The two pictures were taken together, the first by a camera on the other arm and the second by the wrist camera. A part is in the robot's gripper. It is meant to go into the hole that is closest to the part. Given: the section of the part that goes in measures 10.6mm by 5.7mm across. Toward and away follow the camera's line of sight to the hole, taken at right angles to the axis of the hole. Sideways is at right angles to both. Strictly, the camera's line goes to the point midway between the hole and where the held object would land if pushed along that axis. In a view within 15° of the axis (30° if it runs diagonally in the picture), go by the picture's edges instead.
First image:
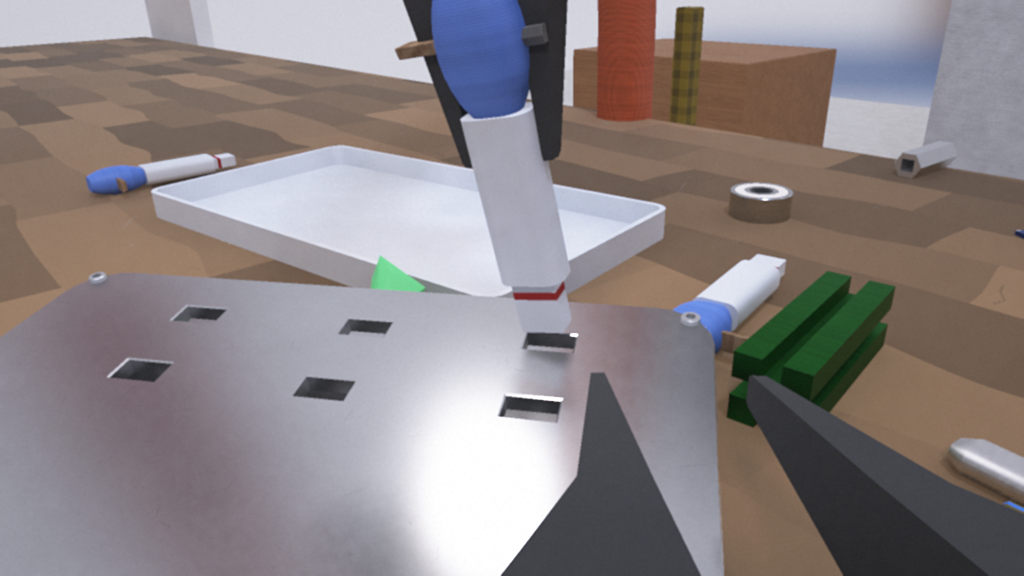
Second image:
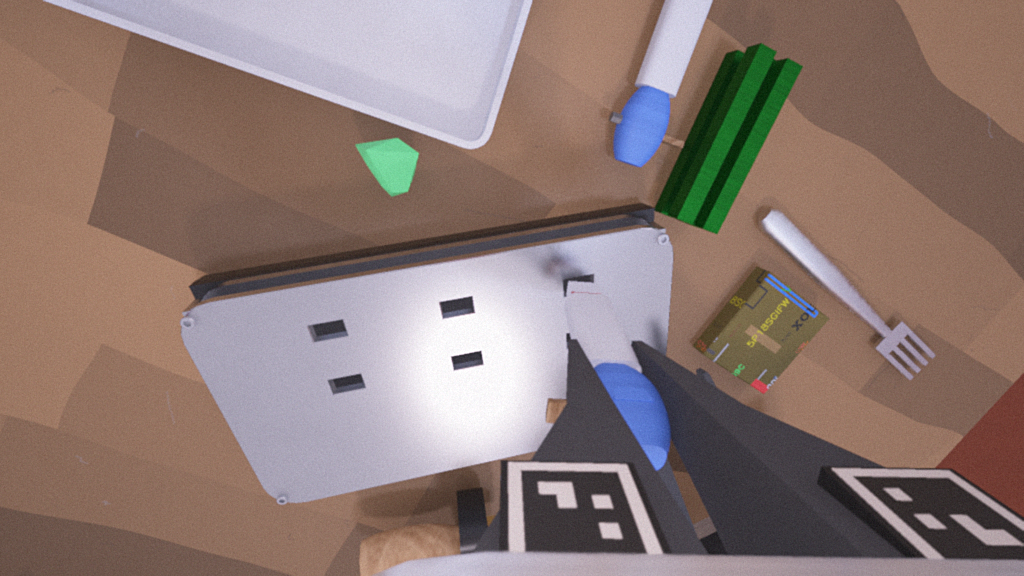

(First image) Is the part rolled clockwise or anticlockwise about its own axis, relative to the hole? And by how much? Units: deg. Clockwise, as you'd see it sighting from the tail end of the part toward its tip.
11° clockwise
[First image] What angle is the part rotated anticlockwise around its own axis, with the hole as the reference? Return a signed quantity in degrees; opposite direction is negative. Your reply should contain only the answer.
-11
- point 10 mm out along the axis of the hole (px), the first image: (548, 306)
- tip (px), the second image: (581, 288)
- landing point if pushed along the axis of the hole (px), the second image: (578, 284)
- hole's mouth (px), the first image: (549, 341)
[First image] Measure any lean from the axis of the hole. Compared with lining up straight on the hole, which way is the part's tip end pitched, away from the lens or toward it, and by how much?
Toward the lens, 3°
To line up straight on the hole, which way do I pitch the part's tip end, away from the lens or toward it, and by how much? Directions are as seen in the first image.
Away from the lens, 3°
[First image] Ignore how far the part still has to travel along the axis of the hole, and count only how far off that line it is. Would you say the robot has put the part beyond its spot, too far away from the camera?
Yes
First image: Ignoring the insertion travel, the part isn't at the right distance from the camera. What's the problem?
It's too far from the camera.
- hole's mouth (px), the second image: (579, 285)
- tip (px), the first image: (547, 326)
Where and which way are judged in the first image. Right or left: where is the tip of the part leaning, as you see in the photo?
right
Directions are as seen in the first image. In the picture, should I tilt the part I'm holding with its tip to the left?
Yes
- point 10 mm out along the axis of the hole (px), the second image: (588, 297)
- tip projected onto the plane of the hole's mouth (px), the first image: (547, 339)
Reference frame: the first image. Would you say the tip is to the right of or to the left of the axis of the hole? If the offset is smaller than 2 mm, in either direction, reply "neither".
neither
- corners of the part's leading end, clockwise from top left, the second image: (568, 281), (595, 283), (593, 295), (566, 294)
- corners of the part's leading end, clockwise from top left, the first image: (532, 319), (570, 321), (563, 333), (523, 331)
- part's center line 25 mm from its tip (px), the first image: (525, 231)
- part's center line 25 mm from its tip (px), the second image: (593, 322)
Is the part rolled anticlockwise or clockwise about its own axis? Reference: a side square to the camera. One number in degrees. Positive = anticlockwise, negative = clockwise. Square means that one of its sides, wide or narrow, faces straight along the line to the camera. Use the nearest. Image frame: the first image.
-27
